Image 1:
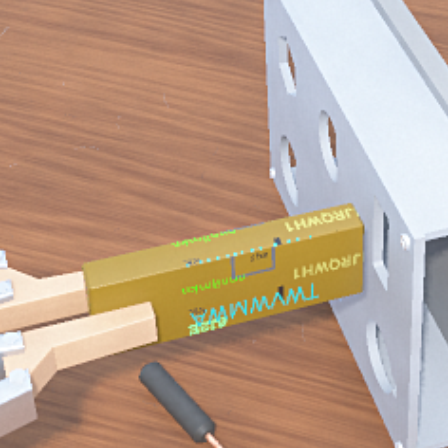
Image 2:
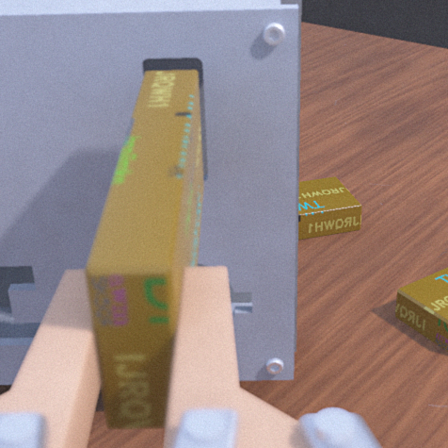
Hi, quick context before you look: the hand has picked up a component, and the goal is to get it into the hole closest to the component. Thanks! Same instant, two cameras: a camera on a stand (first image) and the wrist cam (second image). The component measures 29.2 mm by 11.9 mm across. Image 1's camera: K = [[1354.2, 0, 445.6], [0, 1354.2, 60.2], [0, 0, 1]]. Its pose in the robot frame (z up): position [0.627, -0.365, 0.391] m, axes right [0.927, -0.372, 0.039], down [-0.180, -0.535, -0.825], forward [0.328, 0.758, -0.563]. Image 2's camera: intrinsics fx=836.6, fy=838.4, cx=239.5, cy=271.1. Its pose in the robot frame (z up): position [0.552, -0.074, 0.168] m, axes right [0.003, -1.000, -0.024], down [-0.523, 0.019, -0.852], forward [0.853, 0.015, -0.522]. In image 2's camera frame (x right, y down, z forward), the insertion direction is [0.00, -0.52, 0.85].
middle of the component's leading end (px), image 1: [358, 247]
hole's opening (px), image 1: [380, 243]
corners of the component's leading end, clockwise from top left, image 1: [353, 204], [364, 225], [363, 289], [353, 268]
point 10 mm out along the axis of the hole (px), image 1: [351, 250]
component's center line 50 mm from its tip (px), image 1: [205, 284]
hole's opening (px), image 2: [175, 123]
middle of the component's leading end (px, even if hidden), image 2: [175, 131]
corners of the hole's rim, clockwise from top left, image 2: [140, 58], [202, 57], [208, 182], [151, 183]
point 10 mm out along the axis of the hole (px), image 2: [172, 139]
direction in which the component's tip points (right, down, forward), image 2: [0.00, -0.52, 0.85]
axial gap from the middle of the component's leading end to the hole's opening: 7.7 mm
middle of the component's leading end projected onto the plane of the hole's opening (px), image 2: [177, 118]
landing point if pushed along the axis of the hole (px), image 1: [381, 242]

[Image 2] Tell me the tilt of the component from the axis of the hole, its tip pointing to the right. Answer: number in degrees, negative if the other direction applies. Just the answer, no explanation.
-0.1

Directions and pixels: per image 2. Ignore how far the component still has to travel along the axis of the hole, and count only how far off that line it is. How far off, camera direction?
1.1 mm too close to the camera.

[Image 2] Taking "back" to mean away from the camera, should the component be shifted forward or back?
back

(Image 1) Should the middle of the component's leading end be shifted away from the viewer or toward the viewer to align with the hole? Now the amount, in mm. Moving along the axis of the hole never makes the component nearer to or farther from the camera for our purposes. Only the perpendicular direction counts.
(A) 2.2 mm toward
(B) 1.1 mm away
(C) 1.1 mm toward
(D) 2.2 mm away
B

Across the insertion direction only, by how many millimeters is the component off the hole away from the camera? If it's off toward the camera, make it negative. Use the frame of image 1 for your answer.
-1.1 mm
